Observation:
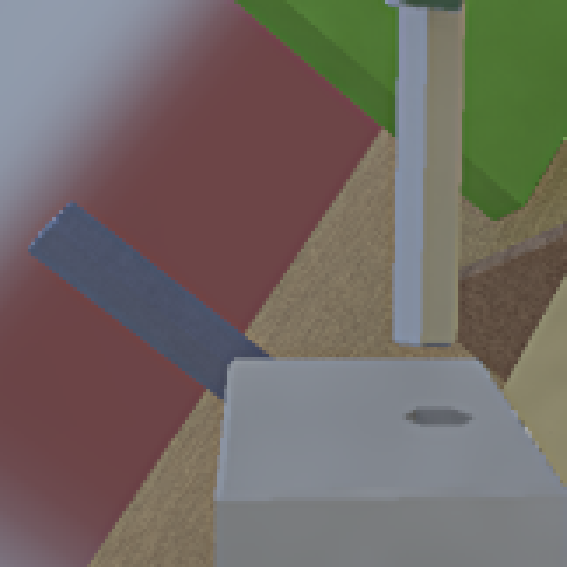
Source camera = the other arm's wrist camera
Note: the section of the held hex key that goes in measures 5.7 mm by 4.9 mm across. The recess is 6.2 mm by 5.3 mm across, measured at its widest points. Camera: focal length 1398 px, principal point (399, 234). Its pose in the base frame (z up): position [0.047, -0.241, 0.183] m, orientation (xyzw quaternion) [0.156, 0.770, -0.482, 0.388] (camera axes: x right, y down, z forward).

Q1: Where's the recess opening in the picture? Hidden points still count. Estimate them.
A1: (438, 416)

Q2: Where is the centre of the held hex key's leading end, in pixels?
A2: (425, 342)

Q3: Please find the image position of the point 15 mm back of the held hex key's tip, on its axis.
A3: (429, 158)

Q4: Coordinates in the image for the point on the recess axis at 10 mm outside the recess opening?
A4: (441, 297)

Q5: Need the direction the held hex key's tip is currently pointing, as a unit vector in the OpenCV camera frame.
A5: [-0.02, 0.99, 0.10]

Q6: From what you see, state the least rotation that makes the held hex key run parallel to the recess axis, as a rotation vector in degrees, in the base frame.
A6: [-1, 0, -2]

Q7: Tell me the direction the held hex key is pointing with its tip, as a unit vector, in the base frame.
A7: [0.67, 0.40, -0.63]

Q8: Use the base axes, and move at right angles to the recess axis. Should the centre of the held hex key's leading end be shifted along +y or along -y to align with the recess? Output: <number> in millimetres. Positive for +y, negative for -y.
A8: -0.2

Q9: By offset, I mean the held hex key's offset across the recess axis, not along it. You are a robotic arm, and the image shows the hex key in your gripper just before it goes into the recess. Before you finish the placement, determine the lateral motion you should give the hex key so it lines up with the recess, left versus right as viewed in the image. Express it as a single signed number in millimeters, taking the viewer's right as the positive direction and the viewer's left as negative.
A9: +1.2 mm

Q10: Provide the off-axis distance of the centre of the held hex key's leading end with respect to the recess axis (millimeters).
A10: 1.2
